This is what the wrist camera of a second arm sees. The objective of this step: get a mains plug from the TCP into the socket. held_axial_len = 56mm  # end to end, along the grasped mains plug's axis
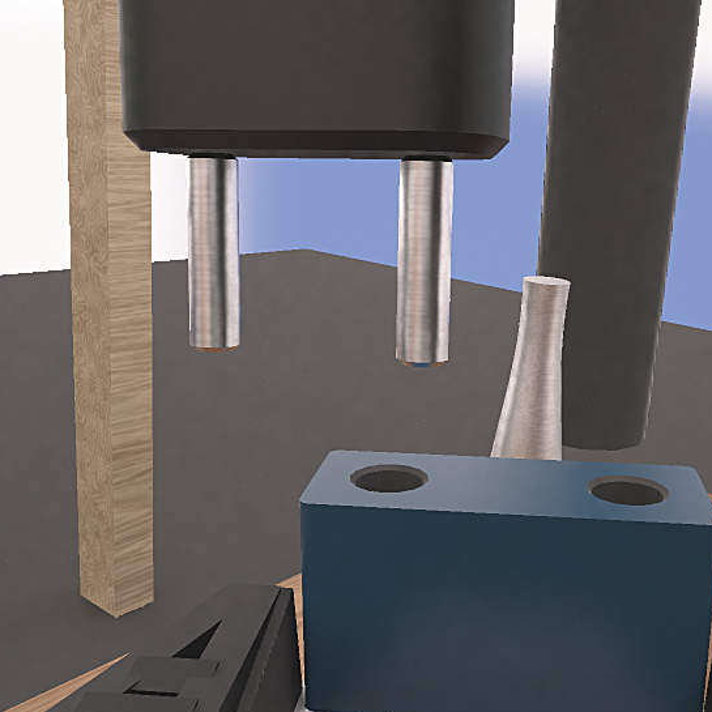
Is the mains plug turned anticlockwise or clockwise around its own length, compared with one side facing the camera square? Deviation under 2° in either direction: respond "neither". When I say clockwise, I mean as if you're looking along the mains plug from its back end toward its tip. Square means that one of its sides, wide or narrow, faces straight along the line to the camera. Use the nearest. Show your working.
Across its tip, its midline runs from [194, 347] to [446, 365]
Square to the camera, that would run from [178, 355] to [448, 357]
So it's rolled about 21° clockwise
Answer: Clockwise

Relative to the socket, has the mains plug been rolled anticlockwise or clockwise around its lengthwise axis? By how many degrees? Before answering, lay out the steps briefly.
Across its tip, its midline runs from [194, 347] to [446, 365]
Matched to the socket, that would run from [186, 350] to [449, 362]
So it's rolled about 8° clockwise
Answer: 8° clockwise

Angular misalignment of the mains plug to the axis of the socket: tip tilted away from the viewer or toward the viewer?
Toward

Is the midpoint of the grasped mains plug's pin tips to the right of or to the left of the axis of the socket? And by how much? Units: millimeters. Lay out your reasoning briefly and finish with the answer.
Tip at [315, 356], socket at [506, 483]
Gap along the axis ≈ 8.5 mm
Pushed straight in, it lands at [317, 449]
Its miss has a component of 188.3 px to the left
Scale that way ≈ 11.84 px/mm
Offset = 188.3 / 11.84 = 15.9 mm
Answer: 15.9 mm left

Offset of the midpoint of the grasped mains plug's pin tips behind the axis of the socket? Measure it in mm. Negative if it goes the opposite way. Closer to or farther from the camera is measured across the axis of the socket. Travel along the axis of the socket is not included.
8.3

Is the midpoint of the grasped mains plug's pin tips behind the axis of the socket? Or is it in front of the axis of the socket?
Behind

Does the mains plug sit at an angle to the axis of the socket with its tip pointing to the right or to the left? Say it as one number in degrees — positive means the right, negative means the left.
-1

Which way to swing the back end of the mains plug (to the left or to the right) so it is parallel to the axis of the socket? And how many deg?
1° left

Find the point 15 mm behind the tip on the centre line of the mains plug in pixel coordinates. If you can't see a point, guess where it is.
[316, 178]

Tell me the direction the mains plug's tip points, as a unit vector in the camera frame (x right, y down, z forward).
[-0.02, 0.98, 0.19]

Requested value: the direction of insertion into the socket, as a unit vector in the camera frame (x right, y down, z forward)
[0.00, 0.97, 0.25]

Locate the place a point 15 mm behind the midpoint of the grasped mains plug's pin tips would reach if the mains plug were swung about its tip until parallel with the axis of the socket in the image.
[311, 178]

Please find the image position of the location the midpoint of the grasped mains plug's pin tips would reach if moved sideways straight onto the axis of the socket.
[509, 381]
